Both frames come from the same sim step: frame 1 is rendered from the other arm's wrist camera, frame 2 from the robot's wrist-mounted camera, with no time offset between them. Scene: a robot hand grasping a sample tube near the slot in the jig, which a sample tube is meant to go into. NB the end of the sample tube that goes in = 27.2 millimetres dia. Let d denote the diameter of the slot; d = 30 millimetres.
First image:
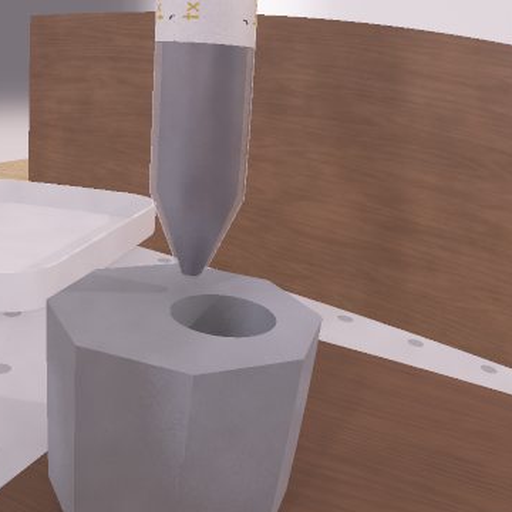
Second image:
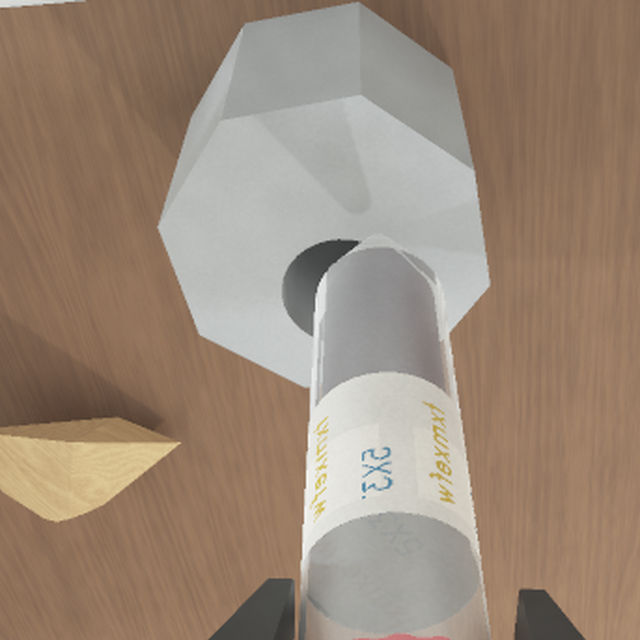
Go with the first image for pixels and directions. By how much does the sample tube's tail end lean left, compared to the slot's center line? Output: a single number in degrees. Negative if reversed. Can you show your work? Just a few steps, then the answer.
Tip at (191, 275)
50 mm back along its center line: (202, 105)
If it were straight, that would be at (204, 105)
The difference has a component of 2.0 px left
At about 3.64 px/mm, that's 2.0 / 3.64 = 0.5 mm
Its tail end leans asin(0.5 / 50) = 1° that way, so its tip points right
So: 1

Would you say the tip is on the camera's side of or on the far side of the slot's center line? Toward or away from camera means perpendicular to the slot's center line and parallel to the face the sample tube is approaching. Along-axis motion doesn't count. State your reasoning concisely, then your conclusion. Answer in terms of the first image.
The first image: tip at (191, 275), slot at (223, 314)
The second image: tip at (377, 247), slot at (343, 293)
Let g be the gap along the axis, d the offset away from the first image's camera, and s the offset to the right in the first image
s ≈ -10.3 mm
In the first image it looks 10.4 mm out along the axis: 0.92 g + 0.38 d + 0.01 s = 10.4
In the second image it looks 7.8 mm across the axis (right is positive): 0.87 d + 0.49 s = 7.8
Solving: g = 5.3 mm, d = 14.8 mm
So: far side

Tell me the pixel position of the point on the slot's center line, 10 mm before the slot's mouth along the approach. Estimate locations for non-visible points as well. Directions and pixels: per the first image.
(227, 280)

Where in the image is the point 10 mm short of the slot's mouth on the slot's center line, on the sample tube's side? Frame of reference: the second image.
(343, 316)

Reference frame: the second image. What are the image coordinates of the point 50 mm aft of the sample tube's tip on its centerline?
(383, 376)

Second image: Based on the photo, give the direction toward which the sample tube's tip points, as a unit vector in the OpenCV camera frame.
[-0.06, -0.65, 0.76]

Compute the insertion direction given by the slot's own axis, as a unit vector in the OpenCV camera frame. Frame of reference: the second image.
[-0.06, -0.66, 0.75]

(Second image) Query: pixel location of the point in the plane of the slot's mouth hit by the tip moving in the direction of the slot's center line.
(377, 235)

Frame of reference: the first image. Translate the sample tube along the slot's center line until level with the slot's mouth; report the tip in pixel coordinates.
(189, 292)
